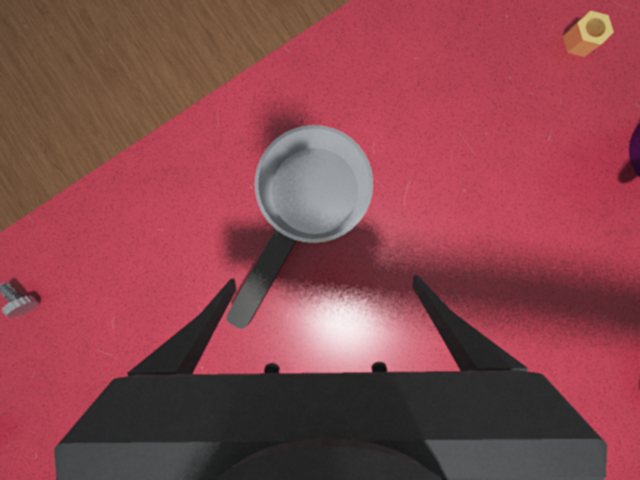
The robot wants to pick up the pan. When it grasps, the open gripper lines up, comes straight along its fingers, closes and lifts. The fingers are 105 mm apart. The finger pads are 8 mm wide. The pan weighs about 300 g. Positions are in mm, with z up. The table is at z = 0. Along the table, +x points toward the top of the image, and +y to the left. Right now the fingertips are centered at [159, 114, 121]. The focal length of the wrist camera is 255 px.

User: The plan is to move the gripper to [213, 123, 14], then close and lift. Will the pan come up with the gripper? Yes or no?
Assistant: Yes

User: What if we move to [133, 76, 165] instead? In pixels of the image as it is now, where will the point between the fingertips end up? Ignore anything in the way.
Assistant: [417, 359]

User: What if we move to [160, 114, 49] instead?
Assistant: [323, 270]

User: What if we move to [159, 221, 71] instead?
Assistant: [190, 273]

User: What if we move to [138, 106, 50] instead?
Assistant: [333, 295]
